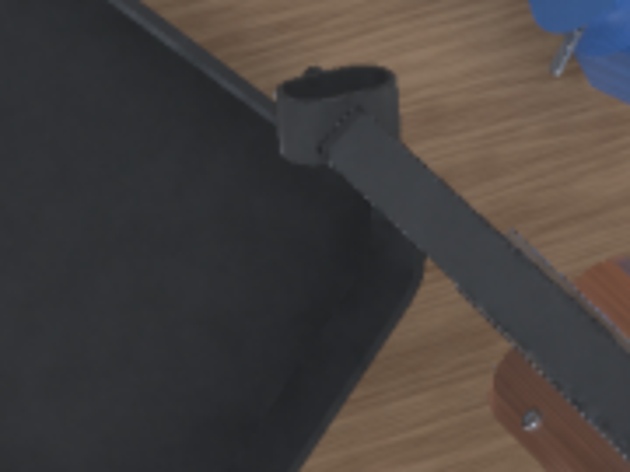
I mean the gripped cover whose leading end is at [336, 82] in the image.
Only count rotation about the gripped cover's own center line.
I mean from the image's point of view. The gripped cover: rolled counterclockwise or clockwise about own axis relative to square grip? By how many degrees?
counterclockwise, 1.6 deg
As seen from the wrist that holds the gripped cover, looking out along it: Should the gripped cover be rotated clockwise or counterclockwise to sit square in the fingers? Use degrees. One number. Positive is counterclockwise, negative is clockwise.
+1.6
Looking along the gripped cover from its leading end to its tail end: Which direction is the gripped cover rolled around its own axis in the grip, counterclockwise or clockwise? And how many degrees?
counterclockwise, 1.6 deg
